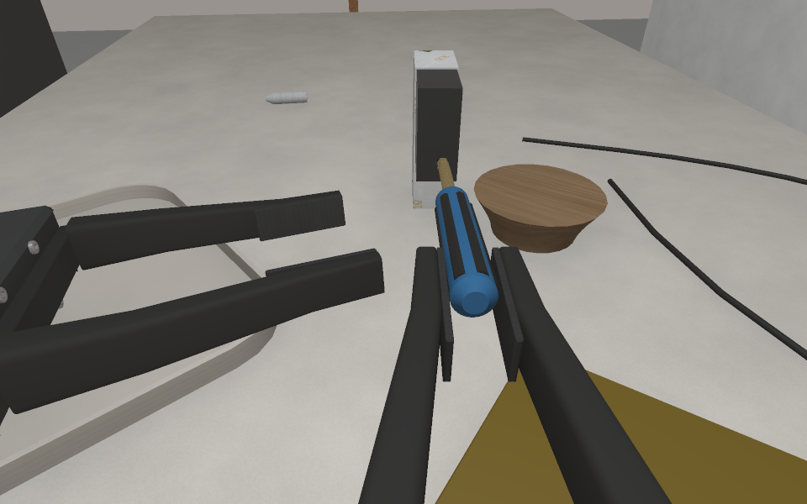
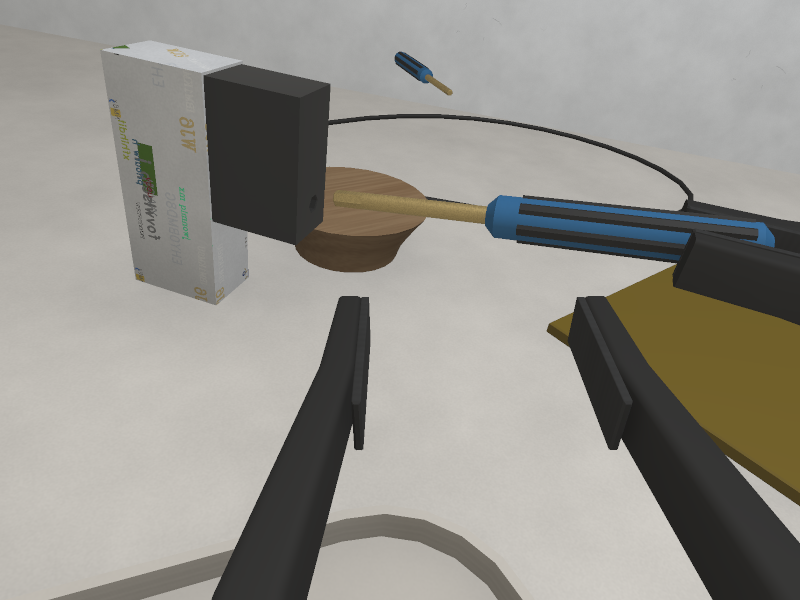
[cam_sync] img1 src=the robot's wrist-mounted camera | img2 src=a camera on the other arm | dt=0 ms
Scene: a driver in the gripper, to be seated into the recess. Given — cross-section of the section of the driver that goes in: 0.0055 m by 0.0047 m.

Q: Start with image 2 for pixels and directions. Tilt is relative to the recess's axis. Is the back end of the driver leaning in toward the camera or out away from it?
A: toward
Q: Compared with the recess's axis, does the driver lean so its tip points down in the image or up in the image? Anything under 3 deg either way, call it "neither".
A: down
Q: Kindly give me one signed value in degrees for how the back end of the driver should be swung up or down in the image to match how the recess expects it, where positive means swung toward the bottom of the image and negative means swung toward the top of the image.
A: +7°
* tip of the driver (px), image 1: (442, 162)
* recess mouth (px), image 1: (440, 163)
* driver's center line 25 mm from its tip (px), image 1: (446, 178)
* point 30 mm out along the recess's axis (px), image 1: (444, 191)
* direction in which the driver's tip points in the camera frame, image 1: [0.00, -0.45, 0.90]
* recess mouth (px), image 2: (313, 203)
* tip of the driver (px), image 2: (335, 197)
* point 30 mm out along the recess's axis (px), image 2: (396, 226)
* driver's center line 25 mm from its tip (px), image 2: (407, 206)
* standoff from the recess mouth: 8 mm
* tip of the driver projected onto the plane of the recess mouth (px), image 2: (314, 192)
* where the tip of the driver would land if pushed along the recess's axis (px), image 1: (441, 155)
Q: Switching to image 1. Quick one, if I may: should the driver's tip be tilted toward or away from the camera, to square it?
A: Toward
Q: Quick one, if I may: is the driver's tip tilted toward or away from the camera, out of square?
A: Away
